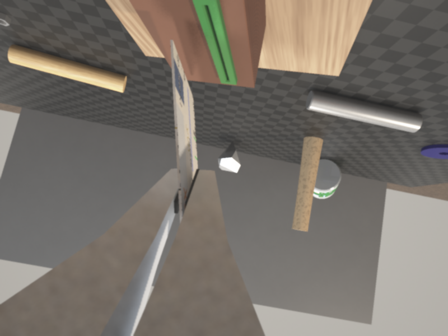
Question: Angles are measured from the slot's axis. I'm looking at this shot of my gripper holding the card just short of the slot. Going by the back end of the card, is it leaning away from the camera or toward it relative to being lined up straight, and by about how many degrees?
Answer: Toward the camera, 3.6°

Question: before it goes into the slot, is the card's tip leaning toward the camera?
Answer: no

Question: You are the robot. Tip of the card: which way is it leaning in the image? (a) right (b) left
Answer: b

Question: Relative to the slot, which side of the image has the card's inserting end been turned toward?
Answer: Left

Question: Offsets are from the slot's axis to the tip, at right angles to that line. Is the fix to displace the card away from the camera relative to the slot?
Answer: No

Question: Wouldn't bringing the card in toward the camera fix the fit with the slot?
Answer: Yes

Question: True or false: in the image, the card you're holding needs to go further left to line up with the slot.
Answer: False

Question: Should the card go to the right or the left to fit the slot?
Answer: It should go to the right.

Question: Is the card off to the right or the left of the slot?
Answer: It's off to the left.

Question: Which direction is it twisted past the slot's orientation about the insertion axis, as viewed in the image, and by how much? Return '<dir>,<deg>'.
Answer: clockwise,6.1

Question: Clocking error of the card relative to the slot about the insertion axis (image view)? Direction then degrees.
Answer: CW 6.1 deg
